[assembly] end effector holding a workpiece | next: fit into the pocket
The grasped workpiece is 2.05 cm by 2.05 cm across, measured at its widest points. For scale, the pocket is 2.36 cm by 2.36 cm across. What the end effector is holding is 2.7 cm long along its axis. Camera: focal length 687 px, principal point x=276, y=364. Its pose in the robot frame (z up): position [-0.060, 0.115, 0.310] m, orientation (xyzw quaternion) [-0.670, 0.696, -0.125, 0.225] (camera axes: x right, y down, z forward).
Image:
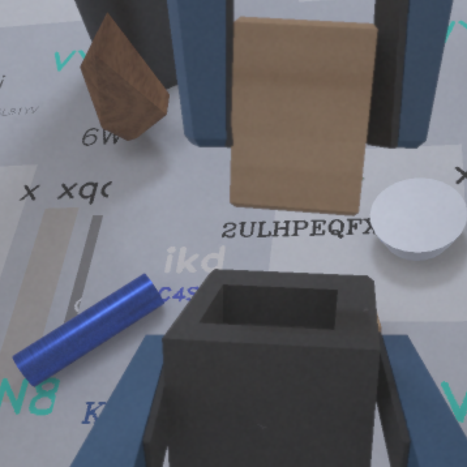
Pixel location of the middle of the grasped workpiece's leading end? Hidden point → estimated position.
x=299, y=201

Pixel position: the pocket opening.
x=273, y=305

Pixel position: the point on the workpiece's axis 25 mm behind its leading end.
x=310, y=40

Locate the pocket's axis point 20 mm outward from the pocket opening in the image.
x=275, y=197

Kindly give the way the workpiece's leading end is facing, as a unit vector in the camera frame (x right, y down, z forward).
[-0.05, 0.92, 0.40]

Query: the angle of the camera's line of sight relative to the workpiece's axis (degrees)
80°

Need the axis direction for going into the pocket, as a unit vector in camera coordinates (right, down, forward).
[-0.02, 0.92, 0.39]

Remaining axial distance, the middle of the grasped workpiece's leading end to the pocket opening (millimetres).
20.1 mm

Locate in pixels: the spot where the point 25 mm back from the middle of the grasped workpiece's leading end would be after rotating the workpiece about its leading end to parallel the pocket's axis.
x=303, y=40

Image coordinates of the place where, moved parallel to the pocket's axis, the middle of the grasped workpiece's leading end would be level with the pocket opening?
x=296, y=312

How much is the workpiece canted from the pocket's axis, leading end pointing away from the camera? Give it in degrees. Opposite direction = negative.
0

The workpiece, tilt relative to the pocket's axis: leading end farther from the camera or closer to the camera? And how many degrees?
0°

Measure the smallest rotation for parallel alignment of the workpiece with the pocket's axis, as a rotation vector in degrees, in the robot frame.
[-2, 0, 1]

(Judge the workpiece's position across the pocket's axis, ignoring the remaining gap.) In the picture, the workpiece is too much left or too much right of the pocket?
Too much right

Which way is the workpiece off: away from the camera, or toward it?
toward

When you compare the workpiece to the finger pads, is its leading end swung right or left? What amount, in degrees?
Left, 1°

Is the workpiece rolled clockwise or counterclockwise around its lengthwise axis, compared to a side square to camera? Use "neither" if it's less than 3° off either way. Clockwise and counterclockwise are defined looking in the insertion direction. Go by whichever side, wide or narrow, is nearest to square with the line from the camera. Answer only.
Clockwise

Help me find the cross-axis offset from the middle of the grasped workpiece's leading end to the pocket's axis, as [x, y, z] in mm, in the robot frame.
[3.2, 4.5, -1.8]

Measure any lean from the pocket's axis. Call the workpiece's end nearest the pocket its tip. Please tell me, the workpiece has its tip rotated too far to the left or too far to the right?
Too far to the left.

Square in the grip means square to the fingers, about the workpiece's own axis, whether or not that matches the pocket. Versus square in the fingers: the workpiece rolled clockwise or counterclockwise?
Clockwise
